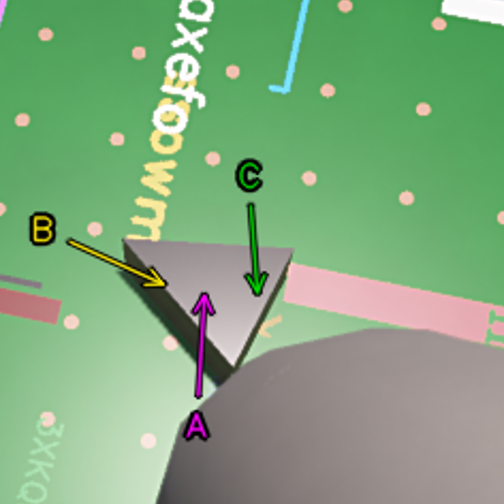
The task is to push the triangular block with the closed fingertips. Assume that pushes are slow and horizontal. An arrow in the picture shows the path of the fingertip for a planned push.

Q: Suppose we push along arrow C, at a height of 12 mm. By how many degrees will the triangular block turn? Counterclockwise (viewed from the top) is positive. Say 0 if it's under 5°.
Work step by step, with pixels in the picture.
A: The push goes from (250, 205) to (257, 292).
In the picture, it goes mostly down.
The center of mass is at (214, 298). Projected to the push's height, it's at (214, 304).
The push's line passes right of the center of mass.
Pushing down, right of the center of mass, turns it clockwise.
Answer: -36
